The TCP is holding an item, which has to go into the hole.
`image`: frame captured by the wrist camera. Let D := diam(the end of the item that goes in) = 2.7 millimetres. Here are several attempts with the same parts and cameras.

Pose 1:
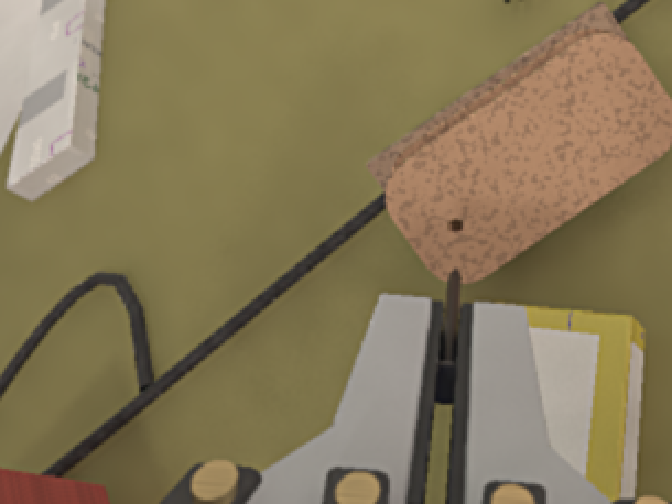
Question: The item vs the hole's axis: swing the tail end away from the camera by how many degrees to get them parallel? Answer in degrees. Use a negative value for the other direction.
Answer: 0
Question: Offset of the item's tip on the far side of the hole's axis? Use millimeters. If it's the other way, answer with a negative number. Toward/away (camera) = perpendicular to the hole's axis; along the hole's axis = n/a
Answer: -2.6
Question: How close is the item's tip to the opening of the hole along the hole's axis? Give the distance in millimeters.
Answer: 27.6 mm

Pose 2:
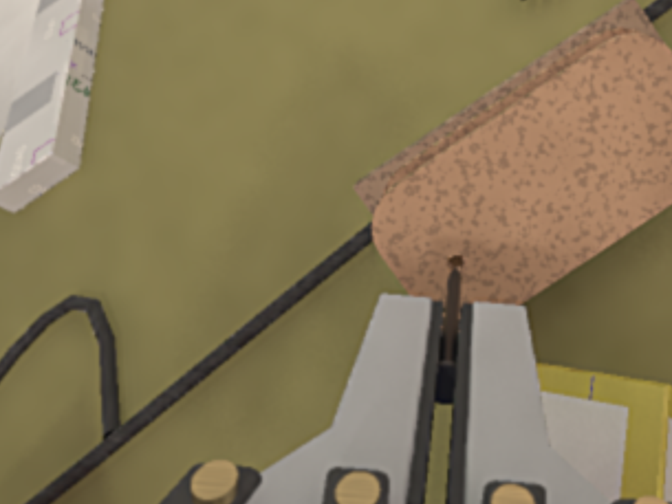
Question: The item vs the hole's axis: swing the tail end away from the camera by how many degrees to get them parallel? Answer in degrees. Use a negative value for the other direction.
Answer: 0
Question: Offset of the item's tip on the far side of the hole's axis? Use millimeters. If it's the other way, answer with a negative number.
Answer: 0.0
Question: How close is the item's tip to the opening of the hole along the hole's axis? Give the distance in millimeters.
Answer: 1.9 mm

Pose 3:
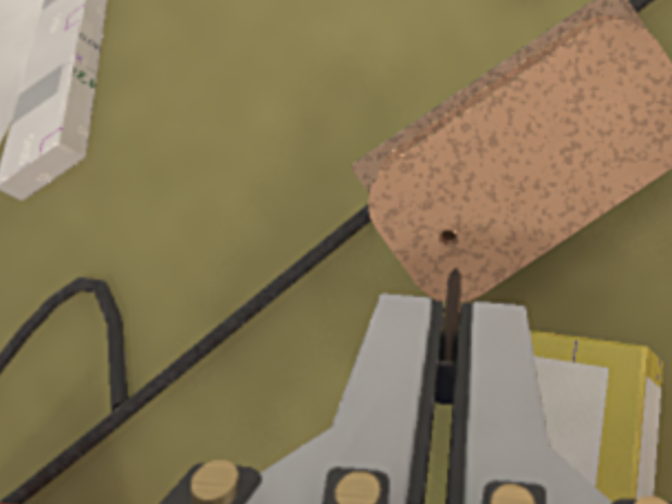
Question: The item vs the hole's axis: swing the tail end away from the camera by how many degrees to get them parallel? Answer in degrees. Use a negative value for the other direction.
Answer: 0
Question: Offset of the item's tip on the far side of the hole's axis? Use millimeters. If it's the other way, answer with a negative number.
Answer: 2.0
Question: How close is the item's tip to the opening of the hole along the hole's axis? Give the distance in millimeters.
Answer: 9.4 mm

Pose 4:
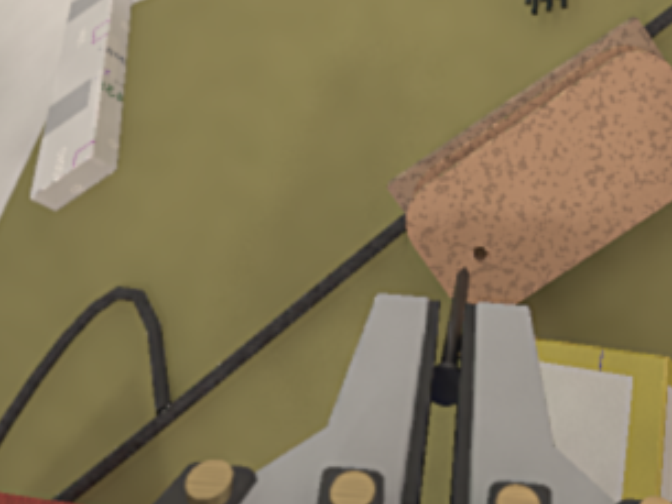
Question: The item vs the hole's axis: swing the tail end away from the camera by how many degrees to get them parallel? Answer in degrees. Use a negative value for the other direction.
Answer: -1
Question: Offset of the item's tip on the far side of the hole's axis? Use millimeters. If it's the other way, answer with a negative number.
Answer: -5.8
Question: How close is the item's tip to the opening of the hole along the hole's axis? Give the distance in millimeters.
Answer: 19.4 mm

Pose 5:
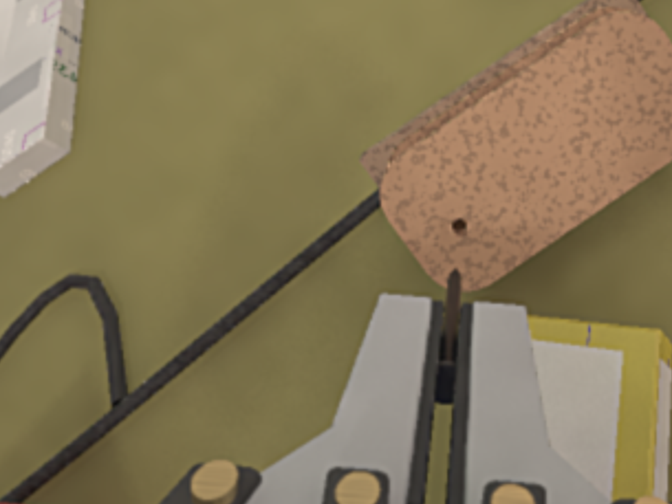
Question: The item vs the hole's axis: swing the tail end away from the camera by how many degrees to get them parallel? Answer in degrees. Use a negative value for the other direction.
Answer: 1
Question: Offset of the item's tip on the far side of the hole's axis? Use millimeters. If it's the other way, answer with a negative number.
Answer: 3.6
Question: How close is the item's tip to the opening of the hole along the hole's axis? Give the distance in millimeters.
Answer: 11.1 mm

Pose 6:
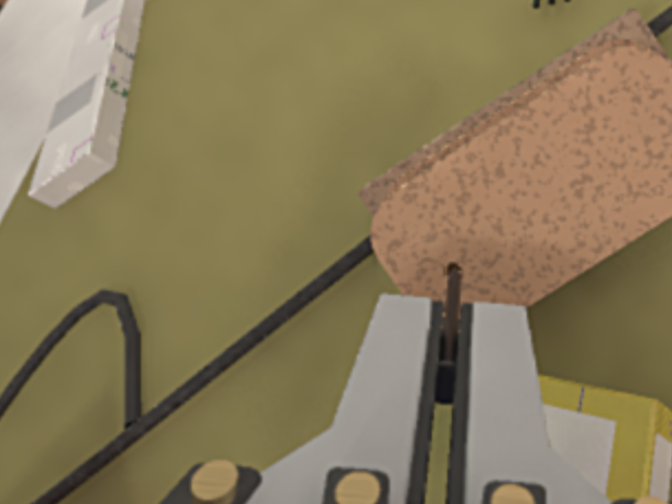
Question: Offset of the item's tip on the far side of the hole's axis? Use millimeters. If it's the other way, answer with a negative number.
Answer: -2.4
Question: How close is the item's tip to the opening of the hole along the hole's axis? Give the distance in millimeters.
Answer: 3.4 mm

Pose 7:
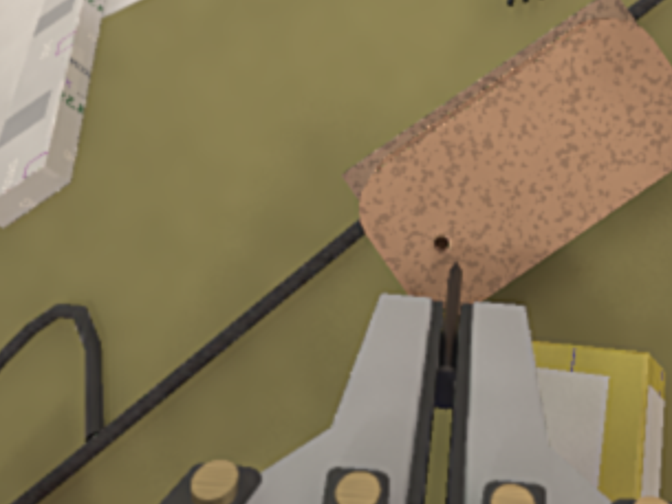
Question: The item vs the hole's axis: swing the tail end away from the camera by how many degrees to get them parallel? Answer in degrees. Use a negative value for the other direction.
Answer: -7
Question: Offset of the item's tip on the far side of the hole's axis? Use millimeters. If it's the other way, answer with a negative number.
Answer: 1.3
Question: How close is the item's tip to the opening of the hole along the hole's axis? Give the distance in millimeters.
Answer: 4.7 mm

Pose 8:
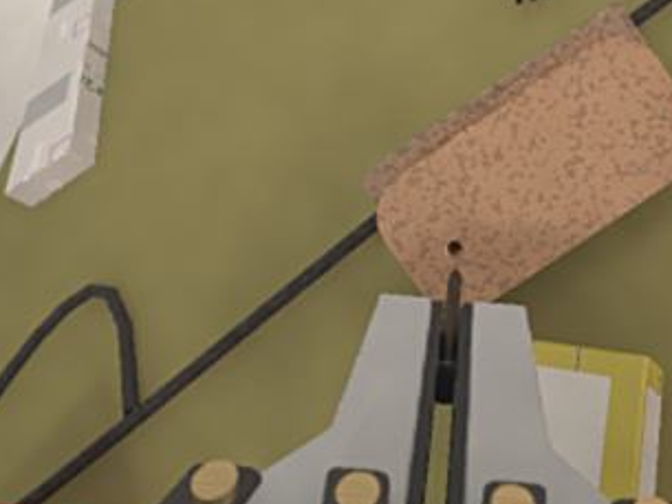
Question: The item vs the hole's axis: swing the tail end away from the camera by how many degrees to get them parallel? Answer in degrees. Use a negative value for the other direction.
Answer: 0
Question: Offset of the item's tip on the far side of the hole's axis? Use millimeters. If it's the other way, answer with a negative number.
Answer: -1.8
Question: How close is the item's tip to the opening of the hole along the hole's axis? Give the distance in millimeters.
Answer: 13.0 mm
